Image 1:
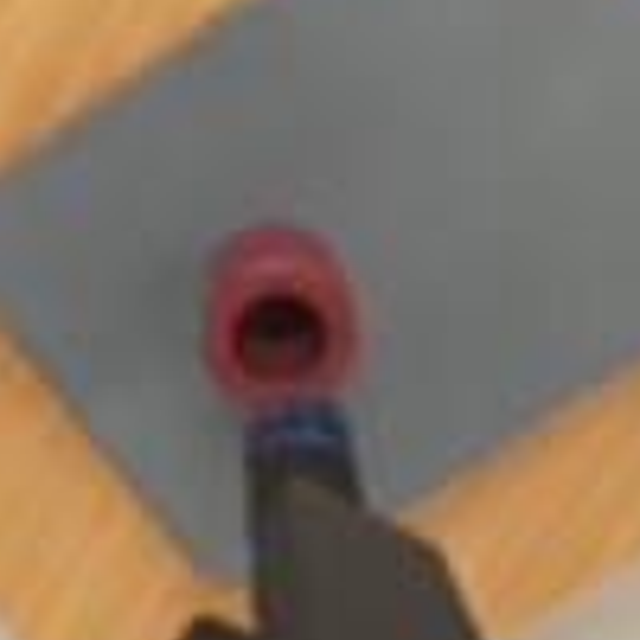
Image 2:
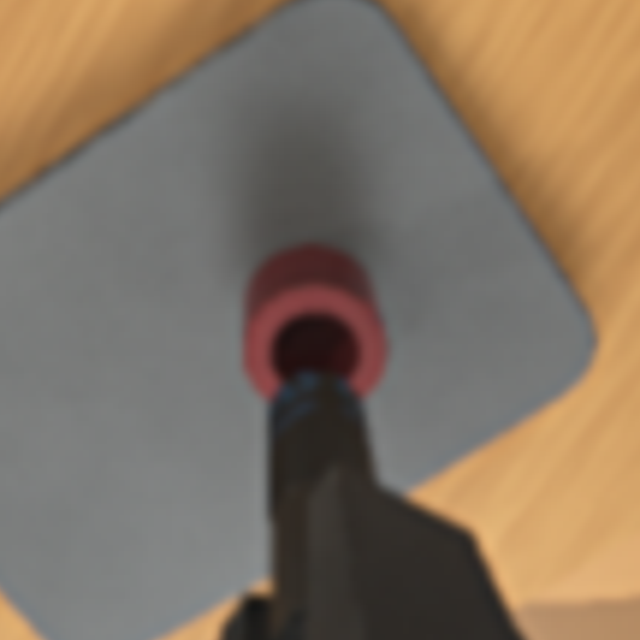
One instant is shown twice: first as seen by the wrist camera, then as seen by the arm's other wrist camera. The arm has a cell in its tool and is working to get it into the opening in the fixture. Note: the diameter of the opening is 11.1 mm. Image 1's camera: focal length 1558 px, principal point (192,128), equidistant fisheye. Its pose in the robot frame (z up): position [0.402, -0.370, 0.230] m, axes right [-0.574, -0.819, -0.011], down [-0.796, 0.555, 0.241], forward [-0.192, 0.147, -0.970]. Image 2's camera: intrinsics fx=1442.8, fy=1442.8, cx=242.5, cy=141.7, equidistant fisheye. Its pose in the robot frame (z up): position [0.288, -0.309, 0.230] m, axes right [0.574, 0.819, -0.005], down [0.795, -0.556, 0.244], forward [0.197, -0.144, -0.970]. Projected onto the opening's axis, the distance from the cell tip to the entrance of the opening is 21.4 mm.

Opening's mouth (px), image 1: (279,339)
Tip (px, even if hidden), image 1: (297,437)
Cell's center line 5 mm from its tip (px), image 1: (299,460)
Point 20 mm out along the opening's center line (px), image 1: (288,415)
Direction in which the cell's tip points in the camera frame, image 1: [0.01, -0.24, 0.97]
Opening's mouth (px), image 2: (315,353)
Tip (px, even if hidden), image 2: (315,416)
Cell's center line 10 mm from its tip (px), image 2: (320,458)
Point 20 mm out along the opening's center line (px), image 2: (323,425)
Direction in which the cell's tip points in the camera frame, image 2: [0.00, -0.24, 0.97]
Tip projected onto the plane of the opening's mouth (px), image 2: (308,339)
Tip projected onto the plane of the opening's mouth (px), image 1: (286,354)
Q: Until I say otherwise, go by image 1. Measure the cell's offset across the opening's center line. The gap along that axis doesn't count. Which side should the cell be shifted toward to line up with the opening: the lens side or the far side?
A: the lens side
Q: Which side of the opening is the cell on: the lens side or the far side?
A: the far side
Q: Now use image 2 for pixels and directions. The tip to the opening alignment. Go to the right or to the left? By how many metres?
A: Right, 0.0007 m
